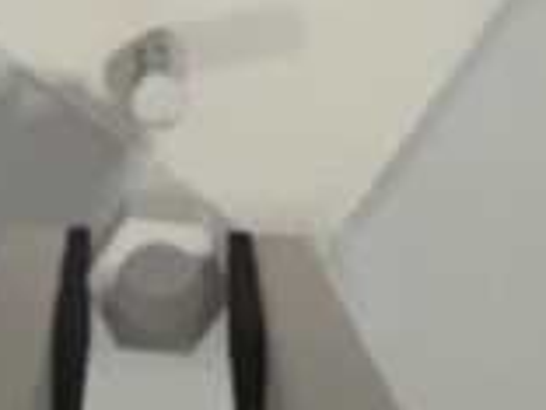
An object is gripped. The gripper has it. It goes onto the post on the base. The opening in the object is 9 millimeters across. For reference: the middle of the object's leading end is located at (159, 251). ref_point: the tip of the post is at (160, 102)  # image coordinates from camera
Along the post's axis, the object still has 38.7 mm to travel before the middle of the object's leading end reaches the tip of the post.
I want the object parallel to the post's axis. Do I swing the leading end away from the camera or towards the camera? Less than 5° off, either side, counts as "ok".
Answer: ok
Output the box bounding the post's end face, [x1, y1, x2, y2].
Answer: [132, 75, 187, 130]
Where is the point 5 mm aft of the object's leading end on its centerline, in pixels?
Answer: (159, 277)
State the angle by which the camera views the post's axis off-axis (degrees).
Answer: 22°
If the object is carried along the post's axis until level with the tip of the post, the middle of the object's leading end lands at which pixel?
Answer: (160, 103)
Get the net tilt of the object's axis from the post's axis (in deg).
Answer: 0°
